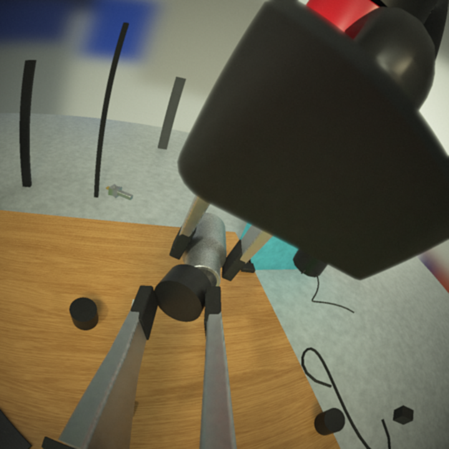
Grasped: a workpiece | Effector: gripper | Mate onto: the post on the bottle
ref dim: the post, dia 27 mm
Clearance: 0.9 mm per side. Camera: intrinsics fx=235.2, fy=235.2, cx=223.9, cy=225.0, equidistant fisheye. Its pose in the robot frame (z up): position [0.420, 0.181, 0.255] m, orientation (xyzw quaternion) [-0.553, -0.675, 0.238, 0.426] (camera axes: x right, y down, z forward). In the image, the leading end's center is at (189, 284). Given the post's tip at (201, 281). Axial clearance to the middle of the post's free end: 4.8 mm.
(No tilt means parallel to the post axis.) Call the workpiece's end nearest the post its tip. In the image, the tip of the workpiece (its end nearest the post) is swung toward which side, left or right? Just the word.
right
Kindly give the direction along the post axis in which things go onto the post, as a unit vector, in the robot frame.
[-0.99, 0.00, -0.13]
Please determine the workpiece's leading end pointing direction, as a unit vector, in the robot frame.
[-0.95, 0.29, -0.10]
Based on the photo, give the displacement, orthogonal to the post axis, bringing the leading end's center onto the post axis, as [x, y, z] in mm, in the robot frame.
[-0.2, 7.8, 1.5]
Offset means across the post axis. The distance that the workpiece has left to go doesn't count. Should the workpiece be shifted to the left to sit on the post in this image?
No
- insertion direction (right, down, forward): [-0.02, -0.44, 0.90]
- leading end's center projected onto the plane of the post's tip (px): (190, 280)
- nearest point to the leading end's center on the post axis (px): (200, 285)
